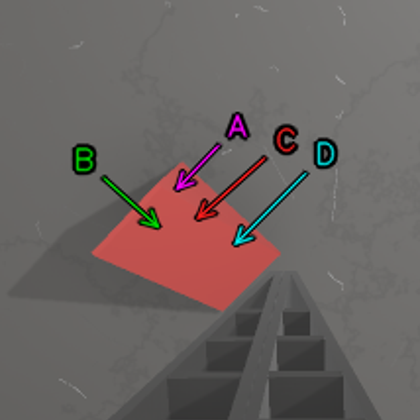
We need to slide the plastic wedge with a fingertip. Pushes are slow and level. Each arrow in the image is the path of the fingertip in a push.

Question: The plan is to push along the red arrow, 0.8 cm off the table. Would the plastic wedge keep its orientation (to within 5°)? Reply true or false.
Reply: true
